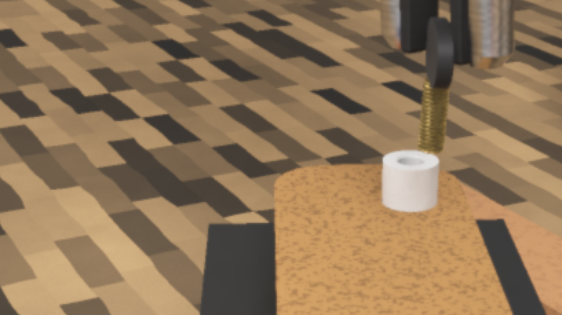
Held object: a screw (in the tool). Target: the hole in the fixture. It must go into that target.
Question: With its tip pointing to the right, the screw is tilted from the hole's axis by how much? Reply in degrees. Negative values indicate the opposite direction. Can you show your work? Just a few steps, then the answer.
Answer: Tip at (430, 149)
10 mm back along its center line: (436, 85)
If it were straight, that would be at (433, 83)
The difference has a component of 3.5 px to the right
At about 6.92 px/mm, that's 3.5 / 6.92 = 0.5 mm
Its upper end leans asin(0.5 / 10) = 3° that way, so its tip points to the left
So: -3
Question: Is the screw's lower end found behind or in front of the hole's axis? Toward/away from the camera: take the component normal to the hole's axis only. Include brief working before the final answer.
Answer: Tip at (430, 149), hole at (410, 160)
Gap along the axis ≈ 11.0 mm
Pushed straight in, it lands at (427, 217)
Its miss has a component of 56.2 px toward the viewer
Scale that way ≈ 2.29 px/mm
Offset = 56.2 / 2.29 = 24.5 mm
So: in front
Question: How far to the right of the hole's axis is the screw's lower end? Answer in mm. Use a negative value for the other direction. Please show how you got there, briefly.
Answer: Tip at (430, 149), hole at (410, 160)
Gap along the axis ≈ 11.0 mm
Pushed straight in, it lands at (427, 217)
Its miss has a component of 19.0 px to the right
Scale that way ≈ 6.18 px/mm
Offset = 19.0 / 6.18 = 3.1 mm
So: 3.1
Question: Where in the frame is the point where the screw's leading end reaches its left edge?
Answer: (417, 148)
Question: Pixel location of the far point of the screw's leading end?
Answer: (430, 143)
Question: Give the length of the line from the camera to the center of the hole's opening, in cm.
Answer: 20.7 cm
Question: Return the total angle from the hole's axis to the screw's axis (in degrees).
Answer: 5°
